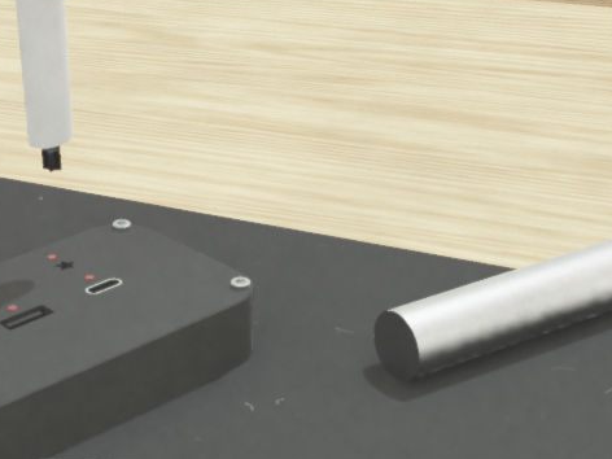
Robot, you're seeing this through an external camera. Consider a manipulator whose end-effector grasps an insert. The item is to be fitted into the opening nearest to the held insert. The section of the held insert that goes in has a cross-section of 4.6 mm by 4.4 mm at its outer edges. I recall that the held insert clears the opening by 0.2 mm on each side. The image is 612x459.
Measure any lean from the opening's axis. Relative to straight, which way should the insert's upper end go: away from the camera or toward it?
Its upper end should go away from the camera.

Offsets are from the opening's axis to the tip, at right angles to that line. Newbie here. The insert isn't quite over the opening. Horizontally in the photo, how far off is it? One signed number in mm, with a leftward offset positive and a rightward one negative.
+1 mm
